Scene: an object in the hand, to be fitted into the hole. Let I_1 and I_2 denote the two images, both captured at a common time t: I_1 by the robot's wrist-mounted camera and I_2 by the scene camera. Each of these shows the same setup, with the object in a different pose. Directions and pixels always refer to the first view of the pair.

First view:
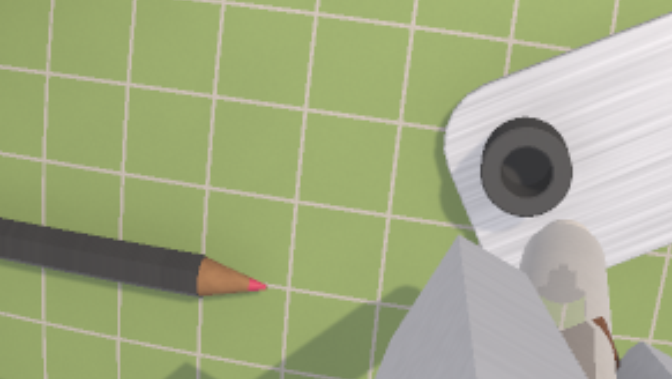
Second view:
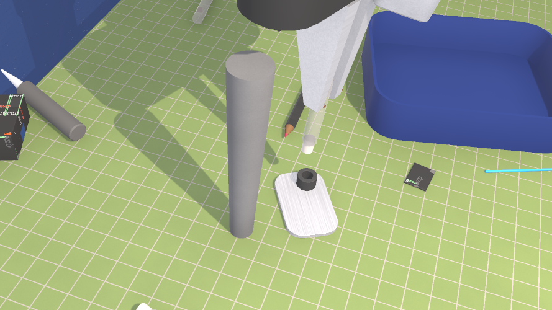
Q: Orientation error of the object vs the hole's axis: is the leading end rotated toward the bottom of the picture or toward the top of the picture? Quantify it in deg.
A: Down, 5°
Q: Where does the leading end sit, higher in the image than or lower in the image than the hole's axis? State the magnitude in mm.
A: Lower, 3 mm
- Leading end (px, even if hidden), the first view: [564, 248]
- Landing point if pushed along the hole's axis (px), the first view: [554, 192]

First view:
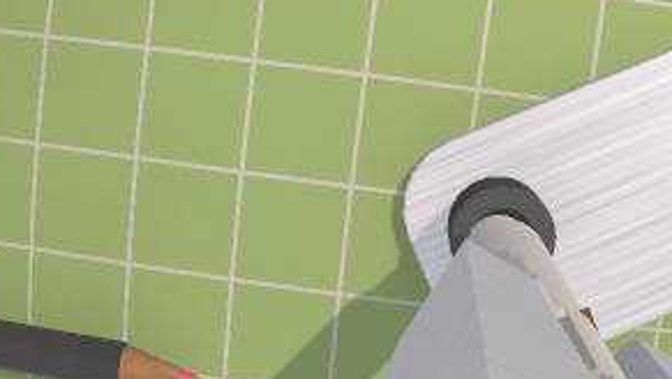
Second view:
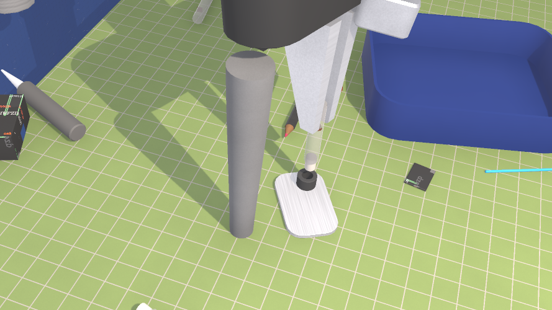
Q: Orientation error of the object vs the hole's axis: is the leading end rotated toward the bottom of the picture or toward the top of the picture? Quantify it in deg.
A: Up, 1°
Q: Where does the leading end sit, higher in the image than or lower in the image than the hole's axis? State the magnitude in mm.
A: Higher, 1 mm
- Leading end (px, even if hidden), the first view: [497, 244]
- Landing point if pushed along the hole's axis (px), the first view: [493, 233]

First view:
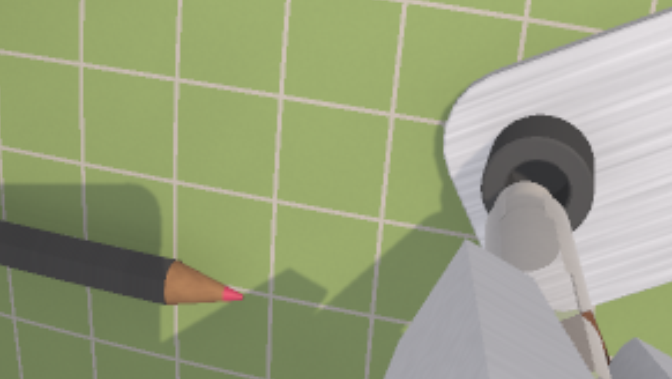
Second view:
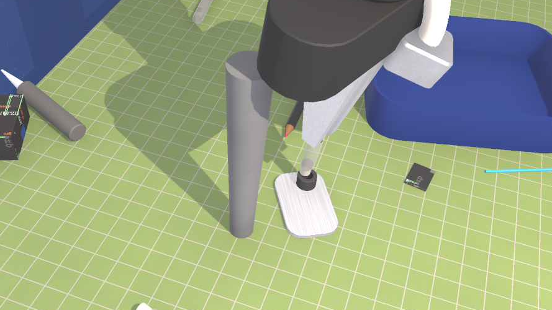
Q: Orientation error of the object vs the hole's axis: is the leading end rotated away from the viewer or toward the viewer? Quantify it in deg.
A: Away, 7°
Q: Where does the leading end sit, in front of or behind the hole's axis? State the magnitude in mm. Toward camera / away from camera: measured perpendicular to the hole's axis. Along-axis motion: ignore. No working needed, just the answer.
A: Behind, 3 mm
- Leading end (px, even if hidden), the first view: [524, 210]
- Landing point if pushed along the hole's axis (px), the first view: [525, 207]
